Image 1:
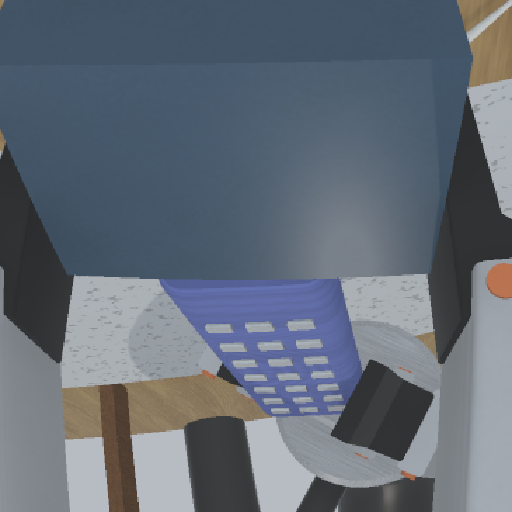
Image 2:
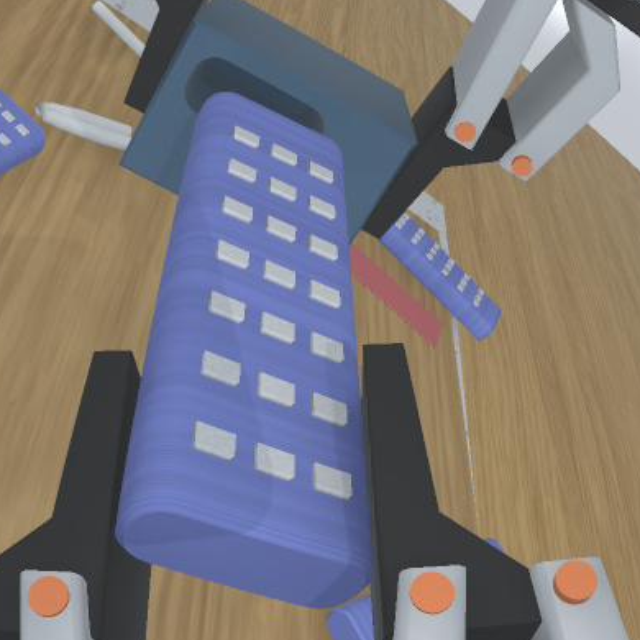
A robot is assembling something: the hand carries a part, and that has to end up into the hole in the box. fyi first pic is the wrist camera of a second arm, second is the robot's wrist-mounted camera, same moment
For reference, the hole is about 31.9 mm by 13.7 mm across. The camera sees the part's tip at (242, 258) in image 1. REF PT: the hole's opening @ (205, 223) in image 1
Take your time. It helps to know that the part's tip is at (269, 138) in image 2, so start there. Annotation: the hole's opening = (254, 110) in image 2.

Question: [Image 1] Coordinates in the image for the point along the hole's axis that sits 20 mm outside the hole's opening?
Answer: (219, 285)
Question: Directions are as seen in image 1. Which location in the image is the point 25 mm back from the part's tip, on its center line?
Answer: (267, 308)
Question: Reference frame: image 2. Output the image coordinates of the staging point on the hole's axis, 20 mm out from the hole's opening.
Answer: (245, 139)
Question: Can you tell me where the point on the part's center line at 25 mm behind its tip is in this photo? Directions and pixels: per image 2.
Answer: (265, 205)
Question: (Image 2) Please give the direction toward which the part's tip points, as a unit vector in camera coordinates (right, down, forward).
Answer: [-0.06, -0.61, 0.79]
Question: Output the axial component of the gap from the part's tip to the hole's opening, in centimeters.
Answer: 1.12 cm
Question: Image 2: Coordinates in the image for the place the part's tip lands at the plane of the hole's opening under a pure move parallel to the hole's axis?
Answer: (273, 122)
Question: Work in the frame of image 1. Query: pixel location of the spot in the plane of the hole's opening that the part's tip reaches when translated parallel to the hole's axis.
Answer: (236, 221)
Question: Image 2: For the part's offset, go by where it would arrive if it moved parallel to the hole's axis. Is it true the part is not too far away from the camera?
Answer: No
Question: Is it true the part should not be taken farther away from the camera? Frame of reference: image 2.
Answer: Yes
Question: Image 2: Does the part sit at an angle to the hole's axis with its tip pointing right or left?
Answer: left
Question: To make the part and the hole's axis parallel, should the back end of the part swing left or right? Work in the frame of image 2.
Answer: left
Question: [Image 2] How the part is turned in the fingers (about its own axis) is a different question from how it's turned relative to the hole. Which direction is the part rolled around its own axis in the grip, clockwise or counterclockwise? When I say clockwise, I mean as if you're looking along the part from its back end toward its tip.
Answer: clockwise
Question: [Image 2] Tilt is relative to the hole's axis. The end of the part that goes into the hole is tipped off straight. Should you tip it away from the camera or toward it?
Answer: away
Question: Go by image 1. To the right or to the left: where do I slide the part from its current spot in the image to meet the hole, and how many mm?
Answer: To the left, 4.9 mm
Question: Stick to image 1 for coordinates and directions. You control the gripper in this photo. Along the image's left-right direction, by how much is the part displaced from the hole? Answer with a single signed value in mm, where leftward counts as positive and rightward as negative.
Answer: -4.9 mm
